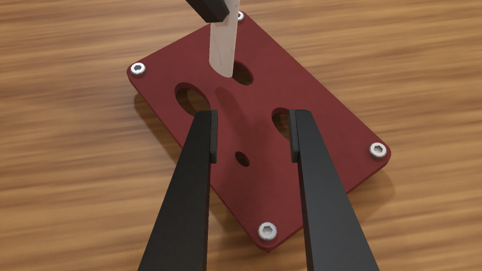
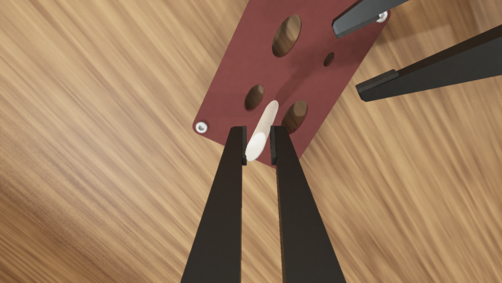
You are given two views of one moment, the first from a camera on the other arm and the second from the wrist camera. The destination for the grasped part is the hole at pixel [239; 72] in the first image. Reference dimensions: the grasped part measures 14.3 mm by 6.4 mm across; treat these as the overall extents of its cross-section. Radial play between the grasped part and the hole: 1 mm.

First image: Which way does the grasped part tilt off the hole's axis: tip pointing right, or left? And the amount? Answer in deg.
Left, 7 deg

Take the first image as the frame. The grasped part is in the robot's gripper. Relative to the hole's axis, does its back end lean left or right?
Right

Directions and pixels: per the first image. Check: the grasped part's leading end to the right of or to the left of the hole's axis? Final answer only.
Left

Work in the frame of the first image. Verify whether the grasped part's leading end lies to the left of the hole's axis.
Yes

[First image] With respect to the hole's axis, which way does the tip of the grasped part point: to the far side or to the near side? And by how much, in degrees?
Near side, 7 deg

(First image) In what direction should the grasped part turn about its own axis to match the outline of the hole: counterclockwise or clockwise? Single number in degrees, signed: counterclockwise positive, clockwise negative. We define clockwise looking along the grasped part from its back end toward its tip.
-2

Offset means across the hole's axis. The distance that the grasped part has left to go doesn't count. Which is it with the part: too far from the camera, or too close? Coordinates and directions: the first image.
Too close to the camera, 5 mm.

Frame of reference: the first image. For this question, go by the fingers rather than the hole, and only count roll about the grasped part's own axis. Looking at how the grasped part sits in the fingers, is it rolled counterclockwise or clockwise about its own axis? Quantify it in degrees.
Clockwise, 26 deg

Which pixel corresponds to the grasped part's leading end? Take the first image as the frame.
(220, 68)

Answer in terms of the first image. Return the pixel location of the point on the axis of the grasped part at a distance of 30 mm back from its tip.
(224, 8)

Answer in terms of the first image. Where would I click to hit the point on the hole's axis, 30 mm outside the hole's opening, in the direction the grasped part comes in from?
(237, 23)

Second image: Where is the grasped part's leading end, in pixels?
(270, 111)

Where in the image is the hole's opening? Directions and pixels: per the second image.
(254, 98)

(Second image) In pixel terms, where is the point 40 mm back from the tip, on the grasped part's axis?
(258, 139)

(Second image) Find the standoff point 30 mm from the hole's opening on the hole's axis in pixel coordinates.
(254, 117)

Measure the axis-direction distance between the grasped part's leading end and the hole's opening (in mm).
10 mm

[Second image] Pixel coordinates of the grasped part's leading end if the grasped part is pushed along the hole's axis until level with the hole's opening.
(269, 105)

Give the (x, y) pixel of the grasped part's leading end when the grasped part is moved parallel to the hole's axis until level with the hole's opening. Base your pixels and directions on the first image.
(222, 82)
